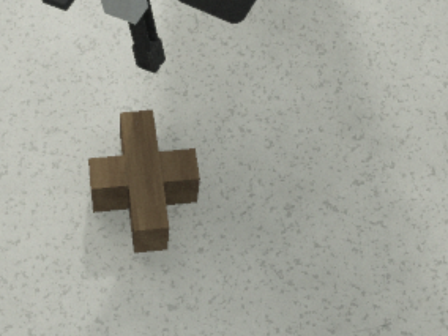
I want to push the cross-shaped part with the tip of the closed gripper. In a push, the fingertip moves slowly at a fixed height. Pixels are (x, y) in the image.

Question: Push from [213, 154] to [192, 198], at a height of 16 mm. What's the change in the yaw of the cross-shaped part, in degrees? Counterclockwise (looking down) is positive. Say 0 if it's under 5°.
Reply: -31
